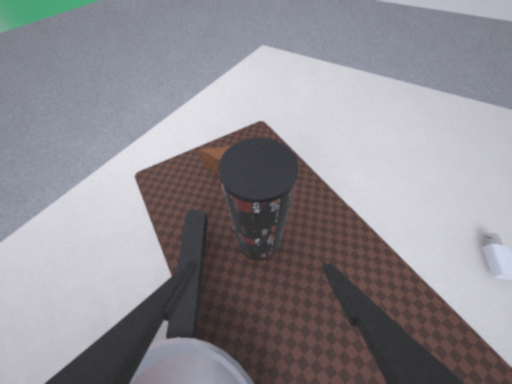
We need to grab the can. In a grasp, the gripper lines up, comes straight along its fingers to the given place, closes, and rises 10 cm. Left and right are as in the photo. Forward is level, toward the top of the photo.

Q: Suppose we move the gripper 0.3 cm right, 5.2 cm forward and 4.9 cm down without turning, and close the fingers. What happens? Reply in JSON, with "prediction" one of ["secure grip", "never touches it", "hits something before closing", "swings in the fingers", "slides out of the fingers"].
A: {"prediction": "secure grip"}
